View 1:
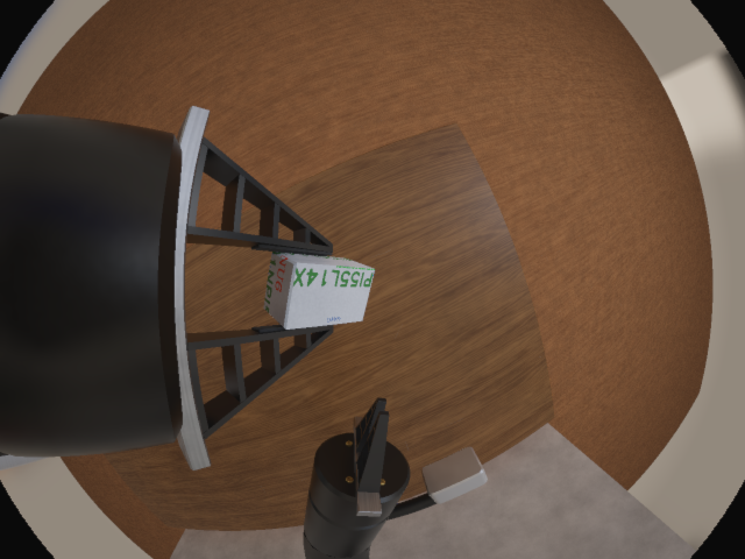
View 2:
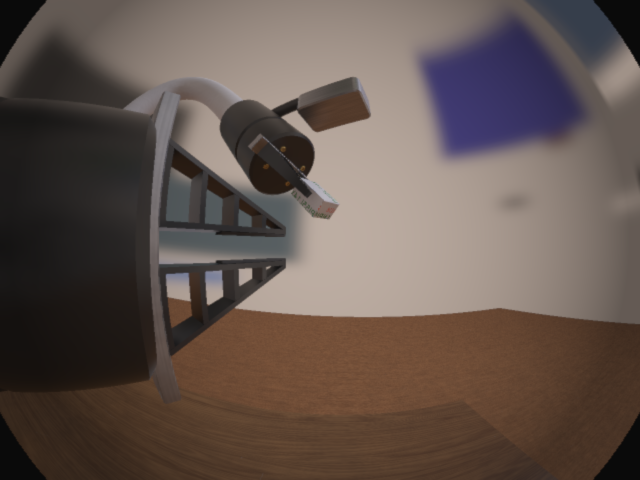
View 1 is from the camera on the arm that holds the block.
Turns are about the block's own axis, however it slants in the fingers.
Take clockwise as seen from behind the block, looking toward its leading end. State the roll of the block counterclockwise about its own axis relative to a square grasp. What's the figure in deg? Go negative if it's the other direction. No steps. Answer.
-19
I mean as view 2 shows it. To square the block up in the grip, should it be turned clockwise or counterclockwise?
clockwise
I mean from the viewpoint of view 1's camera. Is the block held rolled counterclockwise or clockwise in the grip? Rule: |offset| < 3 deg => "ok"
clockwise
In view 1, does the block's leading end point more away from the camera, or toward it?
away
